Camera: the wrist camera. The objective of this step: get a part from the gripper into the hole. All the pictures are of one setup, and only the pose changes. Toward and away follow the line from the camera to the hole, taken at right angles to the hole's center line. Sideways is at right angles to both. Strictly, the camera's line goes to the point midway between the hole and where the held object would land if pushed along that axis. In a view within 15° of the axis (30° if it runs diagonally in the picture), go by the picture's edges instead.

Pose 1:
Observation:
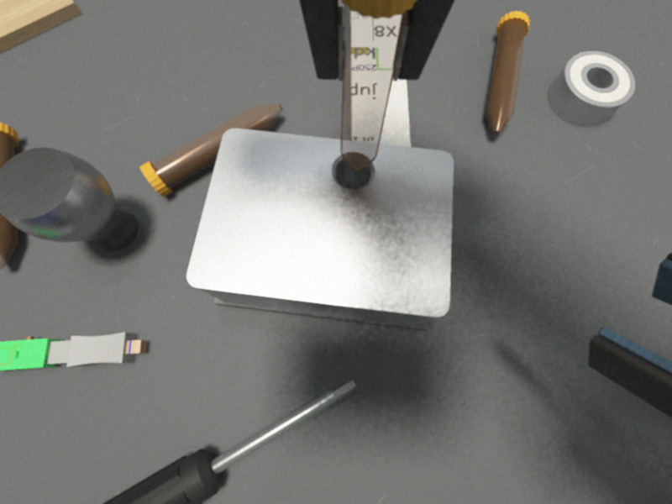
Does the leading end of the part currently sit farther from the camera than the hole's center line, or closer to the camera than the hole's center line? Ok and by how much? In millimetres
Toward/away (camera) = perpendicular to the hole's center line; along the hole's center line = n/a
1.7 mm farther
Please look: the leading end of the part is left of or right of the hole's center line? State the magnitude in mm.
1.5 mm right
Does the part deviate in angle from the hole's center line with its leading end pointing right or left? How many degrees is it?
0 degrees
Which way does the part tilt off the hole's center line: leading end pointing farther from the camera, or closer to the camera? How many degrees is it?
0 degrees
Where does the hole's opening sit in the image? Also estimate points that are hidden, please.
(353, 170)
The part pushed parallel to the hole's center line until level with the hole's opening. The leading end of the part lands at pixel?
(357, 167)

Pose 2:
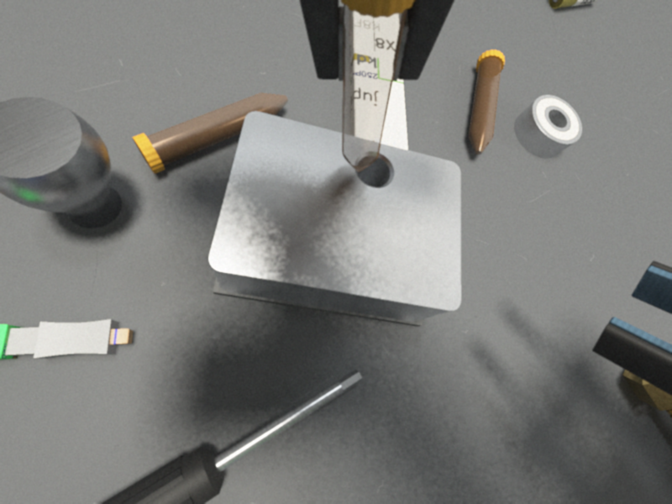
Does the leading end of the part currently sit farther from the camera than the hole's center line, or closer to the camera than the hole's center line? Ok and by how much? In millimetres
6.3 mm closer
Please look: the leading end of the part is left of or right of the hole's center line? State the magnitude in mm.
6.1 mm left
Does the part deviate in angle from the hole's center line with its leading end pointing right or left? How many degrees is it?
12 degrees right
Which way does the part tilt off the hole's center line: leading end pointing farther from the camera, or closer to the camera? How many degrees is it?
7 degrees farther
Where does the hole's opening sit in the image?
(374, 169)
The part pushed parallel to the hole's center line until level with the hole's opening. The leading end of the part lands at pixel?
(356, 172)

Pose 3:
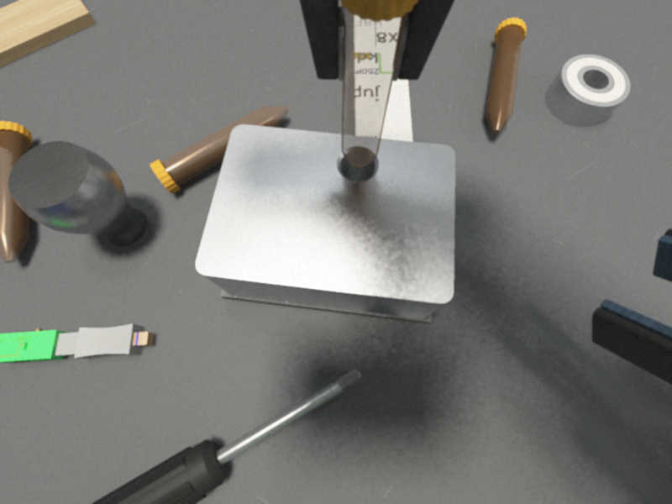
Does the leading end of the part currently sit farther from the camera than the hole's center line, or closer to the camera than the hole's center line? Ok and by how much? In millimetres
2.5 mm closer
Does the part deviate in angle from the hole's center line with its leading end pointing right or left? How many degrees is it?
1 degree left
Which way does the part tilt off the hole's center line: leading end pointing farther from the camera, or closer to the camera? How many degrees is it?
4 degrees farther
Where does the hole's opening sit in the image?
(357, 163)
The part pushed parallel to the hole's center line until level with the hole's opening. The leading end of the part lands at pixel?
(357, 169)

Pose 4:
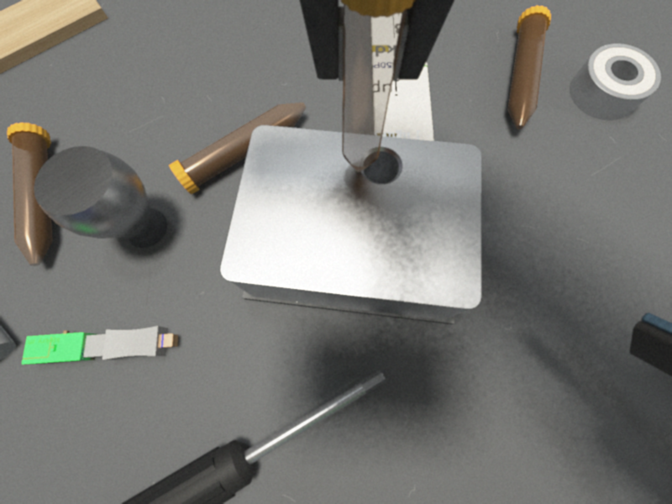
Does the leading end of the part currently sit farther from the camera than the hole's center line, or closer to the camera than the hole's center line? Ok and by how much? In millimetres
3.1 mm closer
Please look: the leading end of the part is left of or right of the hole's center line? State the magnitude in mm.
9.1 mm left
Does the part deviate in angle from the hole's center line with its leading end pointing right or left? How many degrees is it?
1 degree left
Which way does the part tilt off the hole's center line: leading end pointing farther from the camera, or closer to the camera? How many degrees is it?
0 degrees
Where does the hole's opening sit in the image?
(381, 165)
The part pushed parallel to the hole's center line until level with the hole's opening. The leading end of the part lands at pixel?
(358, 169)

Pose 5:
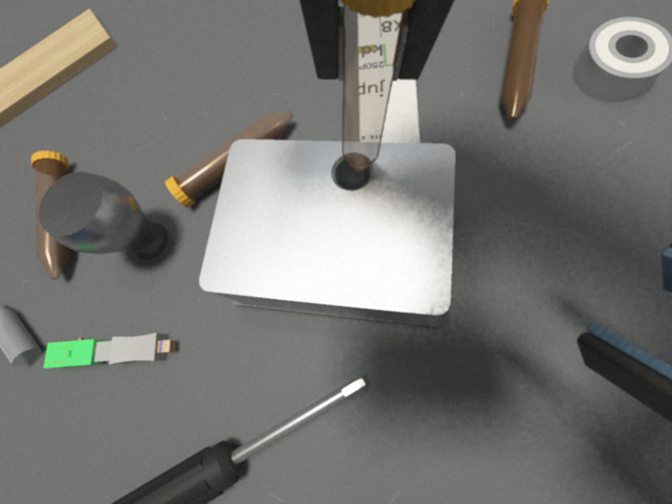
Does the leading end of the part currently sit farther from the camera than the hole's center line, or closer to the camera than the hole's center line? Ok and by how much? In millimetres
0.2 mm farther
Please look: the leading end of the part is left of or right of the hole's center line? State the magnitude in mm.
3.0 mm right
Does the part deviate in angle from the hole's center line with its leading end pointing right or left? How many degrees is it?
8 degrees left
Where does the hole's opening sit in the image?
(352, 171)
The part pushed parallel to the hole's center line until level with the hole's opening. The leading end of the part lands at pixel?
(359, 169)

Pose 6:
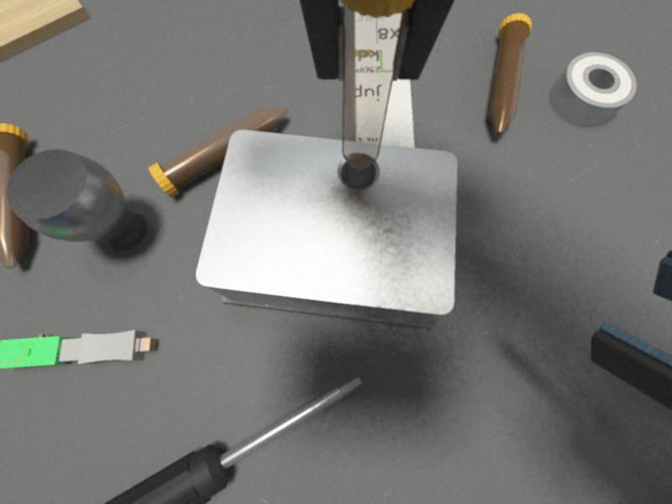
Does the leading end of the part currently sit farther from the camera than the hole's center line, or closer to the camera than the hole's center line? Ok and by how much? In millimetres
0.0 mm
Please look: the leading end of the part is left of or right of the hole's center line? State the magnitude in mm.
0.0 mm
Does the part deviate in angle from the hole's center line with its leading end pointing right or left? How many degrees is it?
0 degrees
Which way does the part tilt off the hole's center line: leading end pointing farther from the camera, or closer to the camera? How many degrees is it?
0 degrees
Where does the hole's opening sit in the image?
(358, 171)
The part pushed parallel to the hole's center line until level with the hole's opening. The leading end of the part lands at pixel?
(358, 171)

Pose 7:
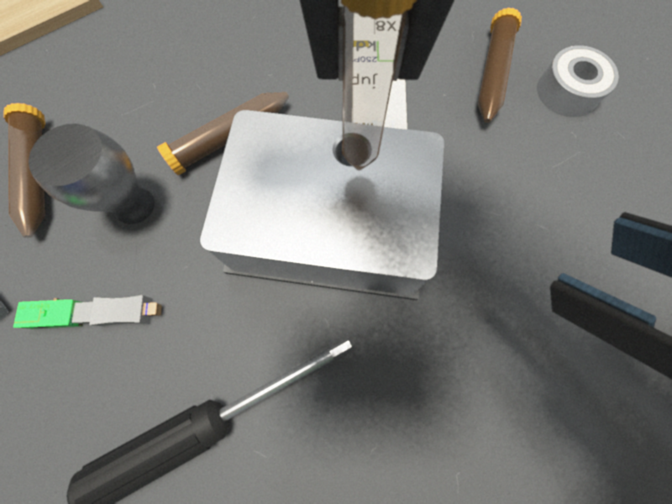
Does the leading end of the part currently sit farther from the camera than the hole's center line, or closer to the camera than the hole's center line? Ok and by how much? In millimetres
14.8 mm closer
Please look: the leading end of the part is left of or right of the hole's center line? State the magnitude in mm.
3.6 mm right
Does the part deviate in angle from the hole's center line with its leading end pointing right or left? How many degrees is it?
0 degrees
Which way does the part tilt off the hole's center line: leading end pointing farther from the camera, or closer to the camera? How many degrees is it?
1 degree farther
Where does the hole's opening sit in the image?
(352, 149)
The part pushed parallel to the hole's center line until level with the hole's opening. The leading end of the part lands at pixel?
(357, 178)

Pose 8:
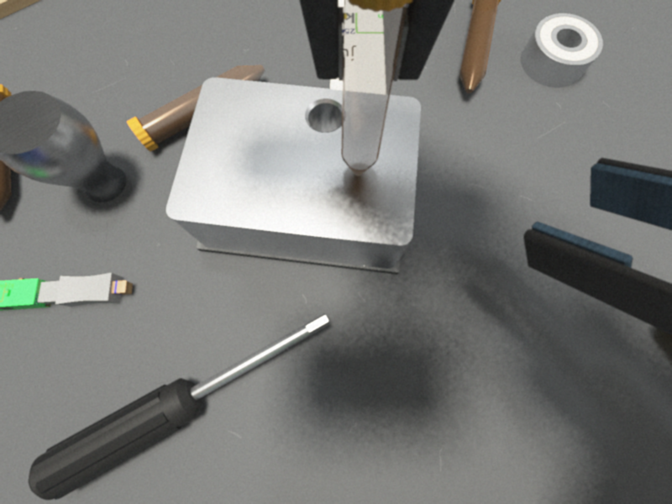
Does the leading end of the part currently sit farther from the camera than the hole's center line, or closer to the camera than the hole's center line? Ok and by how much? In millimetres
28.1 mm closer
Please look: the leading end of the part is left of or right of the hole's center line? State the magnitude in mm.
14.1 mm right
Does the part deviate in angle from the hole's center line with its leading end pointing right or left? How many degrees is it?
0 degrees
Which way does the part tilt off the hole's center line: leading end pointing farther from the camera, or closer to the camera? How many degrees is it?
2 degrees closer
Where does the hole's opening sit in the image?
(325, 115)
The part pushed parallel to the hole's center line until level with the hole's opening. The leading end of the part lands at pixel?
(358, 172)
